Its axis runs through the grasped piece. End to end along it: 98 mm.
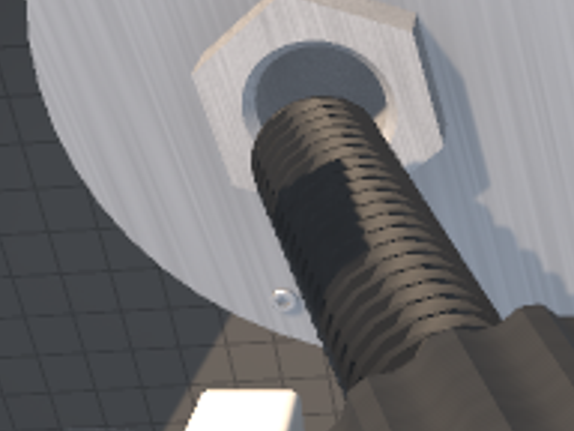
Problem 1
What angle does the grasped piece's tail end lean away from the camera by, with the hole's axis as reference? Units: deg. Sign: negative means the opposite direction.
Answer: -9
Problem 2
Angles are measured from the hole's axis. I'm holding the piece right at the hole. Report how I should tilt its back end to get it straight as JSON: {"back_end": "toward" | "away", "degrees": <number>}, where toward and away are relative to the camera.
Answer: {"back_end": "away", "degrees": 9}
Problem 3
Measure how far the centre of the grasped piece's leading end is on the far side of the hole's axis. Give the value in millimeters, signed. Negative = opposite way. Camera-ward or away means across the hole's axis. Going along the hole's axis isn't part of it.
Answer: 0
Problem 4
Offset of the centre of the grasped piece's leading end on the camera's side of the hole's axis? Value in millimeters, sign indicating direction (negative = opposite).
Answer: 0
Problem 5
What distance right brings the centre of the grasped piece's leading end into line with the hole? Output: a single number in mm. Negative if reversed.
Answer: -1
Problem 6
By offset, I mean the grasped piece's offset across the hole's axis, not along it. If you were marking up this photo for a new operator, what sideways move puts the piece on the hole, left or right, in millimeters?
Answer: Left, 1 mm
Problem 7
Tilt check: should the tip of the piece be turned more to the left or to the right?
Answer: right
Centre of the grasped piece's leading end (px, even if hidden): [315, 154]
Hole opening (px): [319, 111]
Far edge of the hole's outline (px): [303, 165]
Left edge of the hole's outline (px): [254, 91]
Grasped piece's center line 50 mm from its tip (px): [414, 341]
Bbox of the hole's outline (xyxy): [253, 51, 385, 168]
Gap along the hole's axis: 12 mm
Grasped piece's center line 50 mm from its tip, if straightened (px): [251, 369]
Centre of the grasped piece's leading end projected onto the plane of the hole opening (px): [326, 116]
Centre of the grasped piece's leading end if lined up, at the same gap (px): [307, 148]
